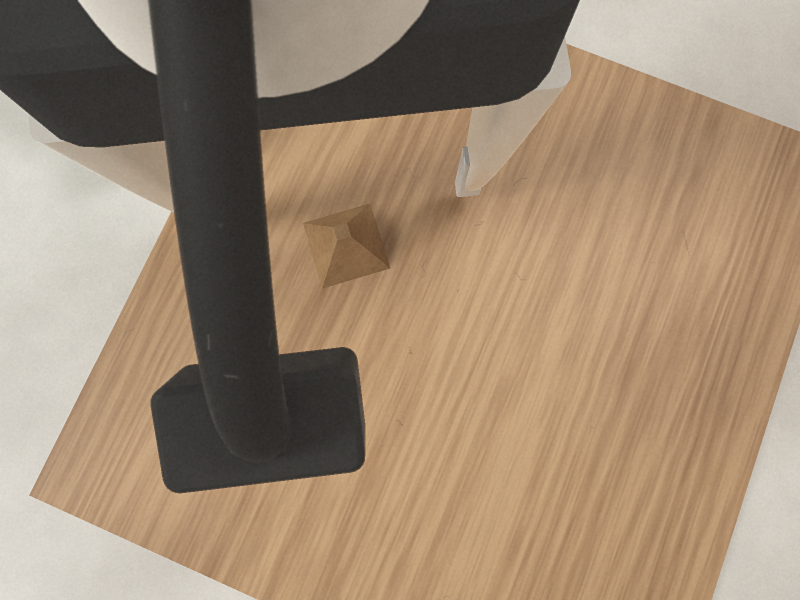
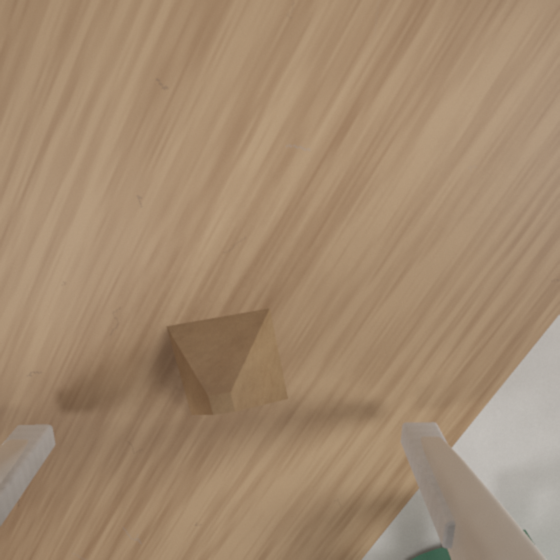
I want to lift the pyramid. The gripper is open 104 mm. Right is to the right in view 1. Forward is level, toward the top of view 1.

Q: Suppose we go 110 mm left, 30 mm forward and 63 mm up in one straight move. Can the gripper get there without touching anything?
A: Yes.
